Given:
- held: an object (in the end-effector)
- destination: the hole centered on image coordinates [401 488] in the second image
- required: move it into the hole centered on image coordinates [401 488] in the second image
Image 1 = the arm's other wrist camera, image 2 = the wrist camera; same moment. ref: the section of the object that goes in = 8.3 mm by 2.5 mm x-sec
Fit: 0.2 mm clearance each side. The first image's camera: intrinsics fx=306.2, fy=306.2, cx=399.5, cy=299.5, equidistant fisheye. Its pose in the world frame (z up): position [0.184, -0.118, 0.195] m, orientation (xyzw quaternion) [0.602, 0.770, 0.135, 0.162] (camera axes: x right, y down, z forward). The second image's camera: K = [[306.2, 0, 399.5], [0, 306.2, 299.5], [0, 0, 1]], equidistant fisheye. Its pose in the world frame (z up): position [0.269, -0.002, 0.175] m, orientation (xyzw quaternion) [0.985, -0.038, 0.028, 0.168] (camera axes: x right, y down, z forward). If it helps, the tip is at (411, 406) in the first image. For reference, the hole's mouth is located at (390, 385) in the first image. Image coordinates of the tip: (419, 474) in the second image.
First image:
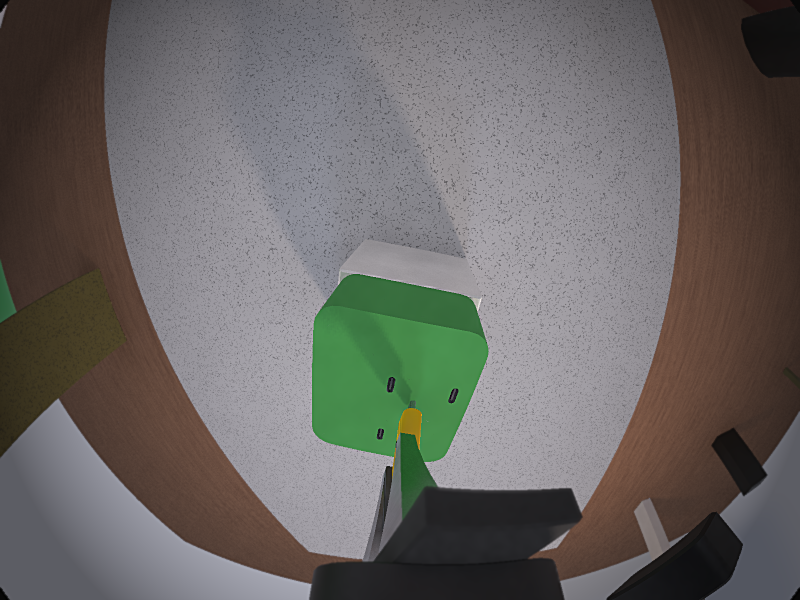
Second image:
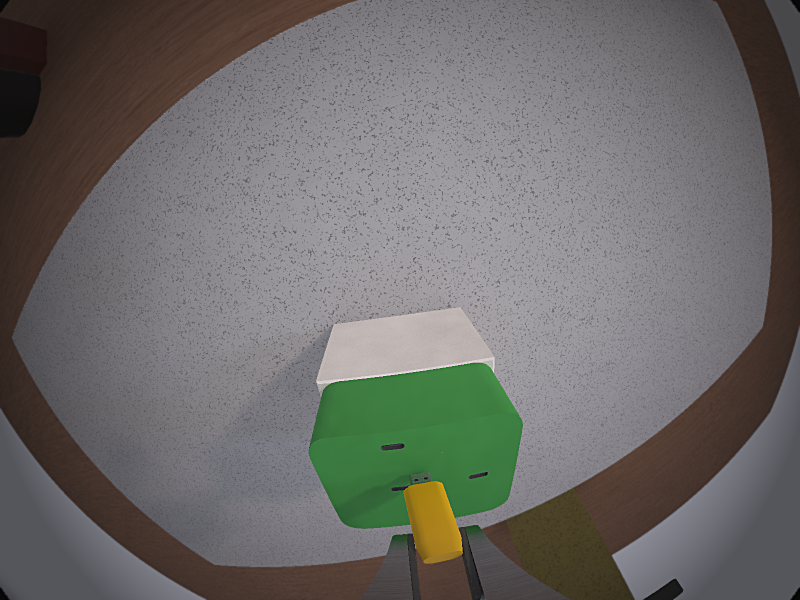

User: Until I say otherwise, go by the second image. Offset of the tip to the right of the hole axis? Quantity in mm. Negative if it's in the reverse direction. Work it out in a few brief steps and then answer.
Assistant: Tip at (419, 474), hole at (401, 488)
Gap along the axis ≈ 1.8 mm
Pushed straight in, it lands at (418, 471)
Its miss has a component of 19.4 px to the right
Scale that way ≈ 2.5 px/mm
Offset = 19.4 / 2.5 = 7.8 mm
Answer: 7.8
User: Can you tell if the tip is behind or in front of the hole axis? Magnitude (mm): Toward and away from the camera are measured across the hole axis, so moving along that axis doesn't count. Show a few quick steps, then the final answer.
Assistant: The second image: tip at (419, 474), hole at (401, 488)
The first image: tip at (411, 406), hole at (390, 385)
Let g be the gap along the axis, d the offset away from the second image's camera, and s the offset to the right in the second image
s ≈ 7.8 mm
In the second image it looks -4.8 mm out along the axis: 0.82 g + 0.58 d - 0.02 s = -4.8
In the first image it looks 10.2 mm across the axis (right is positive): -1.0 d - 0.06 s = 10.2
Solving: g = 1.9 mm, d = -10.7 mm
Answer: in front, 10.7 mm
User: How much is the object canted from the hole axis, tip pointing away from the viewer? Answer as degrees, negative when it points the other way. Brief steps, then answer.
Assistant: Tip at (419, 474)
30 mm back along its center line: (438, 539)
If it were straight, that would be at (429, 541)
The difference has a component of 0.1 px toward the viewer
At about 1.19 px/mm, that's 0.1 / 1.19 = 0.1 mm
Its back end leans asin(0.1 / 30) = 0° that way
Answer: 0
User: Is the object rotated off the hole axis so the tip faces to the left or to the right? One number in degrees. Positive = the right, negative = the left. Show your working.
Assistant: Tip at (419, 474)
30 mm back along its center line: (438, 539)
If it were straight, that would be at (429, 541)
The difference has a component of 8.6 px to the right
At about 3.12 px/mm, that's 8.6 / 3.12 = 2.8 mm
Its back end leans asin(2.8 / 30) = 5° that way, so its tip points to the left
Answer: -5
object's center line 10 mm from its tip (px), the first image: (409, 424)
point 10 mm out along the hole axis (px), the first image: (388, 401)
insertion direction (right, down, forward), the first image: [0.09, -0.40, 0.91]
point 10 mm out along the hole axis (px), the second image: (403, 507)
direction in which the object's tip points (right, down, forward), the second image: [-0.16, -0.31, 0.94]
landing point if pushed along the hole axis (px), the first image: (411, 403)
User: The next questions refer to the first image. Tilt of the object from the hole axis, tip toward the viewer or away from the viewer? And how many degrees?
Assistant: toward, 5°
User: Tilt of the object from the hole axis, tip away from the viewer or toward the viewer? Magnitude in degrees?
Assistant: toward, 5°
